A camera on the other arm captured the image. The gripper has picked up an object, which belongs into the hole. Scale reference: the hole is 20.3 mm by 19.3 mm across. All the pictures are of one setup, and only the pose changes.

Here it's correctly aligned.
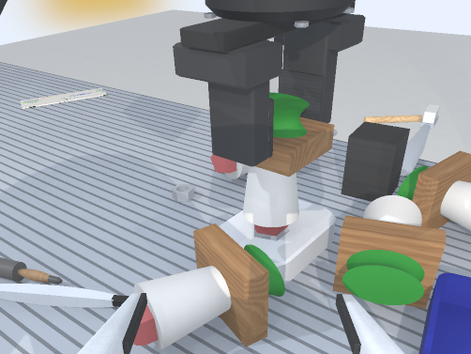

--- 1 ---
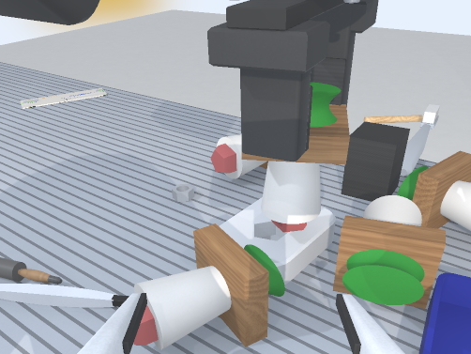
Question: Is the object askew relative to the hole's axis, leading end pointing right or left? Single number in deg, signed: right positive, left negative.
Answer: -1
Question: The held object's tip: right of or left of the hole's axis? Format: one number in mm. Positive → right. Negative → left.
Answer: +9.8
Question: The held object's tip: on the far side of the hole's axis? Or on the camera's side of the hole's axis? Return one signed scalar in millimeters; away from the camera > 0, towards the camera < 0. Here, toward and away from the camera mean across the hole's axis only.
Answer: -7.2
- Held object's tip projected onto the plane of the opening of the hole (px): (288, 238)
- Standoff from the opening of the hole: 9.2 mm

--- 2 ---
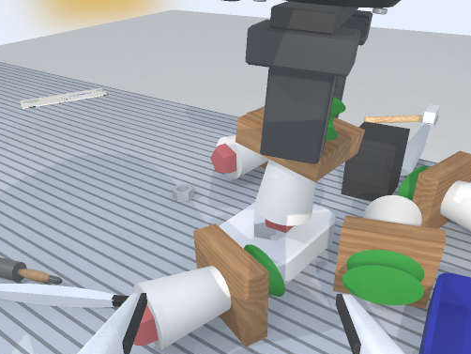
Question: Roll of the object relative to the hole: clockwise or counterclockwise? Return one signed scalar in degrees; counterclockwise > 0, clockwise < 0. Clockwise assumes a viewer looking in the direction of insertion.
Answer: -1
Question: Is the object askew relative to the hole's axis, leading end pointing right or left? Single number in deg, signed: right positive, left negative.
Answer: -8
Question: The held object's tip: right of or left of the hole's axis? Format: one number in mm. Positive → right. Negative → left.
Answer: +4.9
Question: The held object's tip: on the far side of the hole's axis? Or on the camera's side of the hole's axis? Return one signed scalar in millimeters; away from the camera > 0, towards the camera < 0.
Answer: -2.9
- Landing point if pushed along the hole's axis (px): (279, 233)
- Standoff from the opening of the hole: 6.9 mm

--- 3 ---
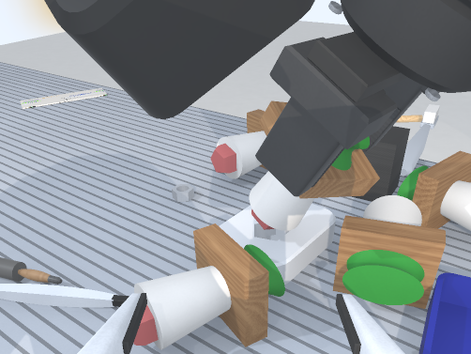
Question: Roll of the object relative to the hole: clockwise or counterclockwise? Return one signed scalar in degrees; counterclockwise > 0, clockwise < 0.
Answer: -24
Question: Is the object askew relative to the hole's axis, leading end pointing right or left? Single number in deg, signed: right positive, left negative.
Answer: -26
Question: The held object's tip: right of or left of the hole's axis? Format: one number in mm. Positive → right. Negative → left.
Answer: -2.0
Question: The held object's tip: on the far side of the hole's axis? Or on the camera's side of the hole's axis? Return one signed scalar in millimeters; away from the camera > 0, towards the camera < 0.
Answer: -4.6
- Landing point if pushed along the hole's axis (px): (266, 235)
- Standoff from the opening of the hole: 10.4 mm
